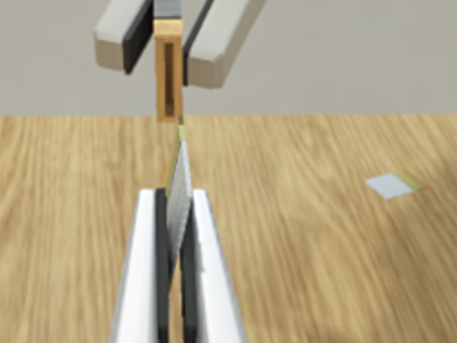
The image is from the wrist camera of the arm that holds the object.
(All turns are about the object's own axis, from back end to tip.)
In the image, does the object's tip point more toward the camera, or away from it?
away
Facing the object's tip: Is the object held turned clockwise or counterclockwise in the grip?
counterclockwise
